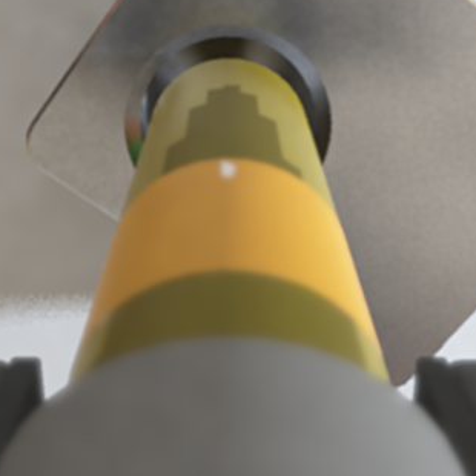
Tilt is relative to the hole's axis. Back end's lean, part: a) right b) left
b
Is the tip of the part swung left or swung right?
It's swung right.
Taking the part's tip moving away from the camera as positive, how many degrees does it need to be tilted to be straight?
2°
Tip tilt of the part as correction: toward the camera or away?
As correction, the tip should be tilted 2° away from the camera.
